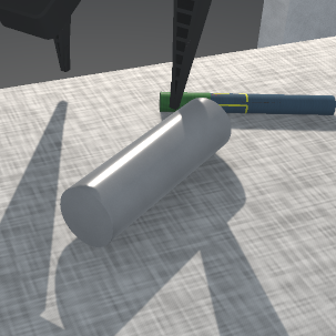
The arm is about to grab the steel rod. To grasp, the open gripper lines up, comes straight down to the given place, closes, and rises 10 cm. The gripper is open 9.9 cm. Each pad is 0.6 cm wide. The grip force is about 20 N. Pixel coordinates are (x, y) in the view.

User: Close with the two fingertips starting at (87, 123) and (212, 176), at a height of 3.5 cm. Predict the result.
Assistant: It slips out of the fingers as they lift.
